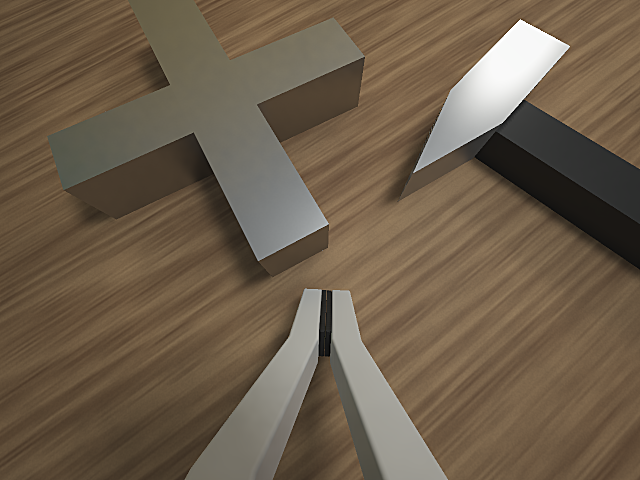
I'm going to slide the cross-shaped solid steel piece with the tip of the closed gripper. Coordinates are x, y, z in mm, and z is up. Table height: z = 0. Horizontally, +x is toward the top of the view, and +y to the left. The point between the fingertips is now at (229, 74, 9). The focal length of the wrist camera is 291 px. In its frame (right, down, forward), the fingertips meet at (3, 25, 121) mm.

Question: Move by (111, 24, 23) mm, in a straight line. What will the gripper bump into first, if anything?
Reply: The cross-shaped solid steel piece
